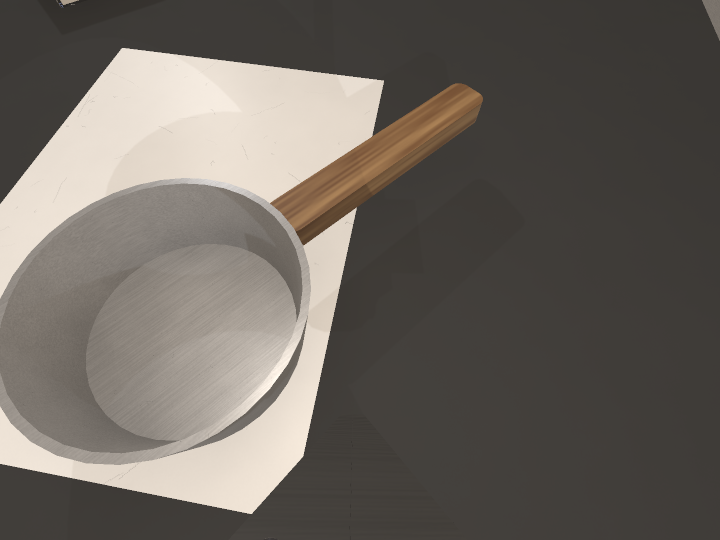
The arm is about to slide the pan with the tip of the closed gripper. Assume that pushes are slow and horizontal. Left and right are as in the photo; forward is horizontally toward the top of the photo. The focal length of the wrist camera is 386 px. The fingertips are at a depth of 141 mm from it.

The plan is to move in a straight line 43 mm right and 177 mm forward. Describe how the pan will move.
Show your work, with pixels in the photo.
The push goes from (352, 431) to (427, 107).
In the photo, it goes mostly up.
The center of mass is at (207, 303). Projected to the push's height, it's at (191, 284).
The push's line passes right of the center of mass.
Pushing up, right of the center of mass, turns it counterclockwise.
Answer: It slides, and turns counterclockwise by about 10° (seen from above).

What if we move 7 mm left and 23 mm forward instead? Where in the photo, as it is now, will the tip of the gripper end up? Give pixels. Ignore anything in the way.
(333, 369)
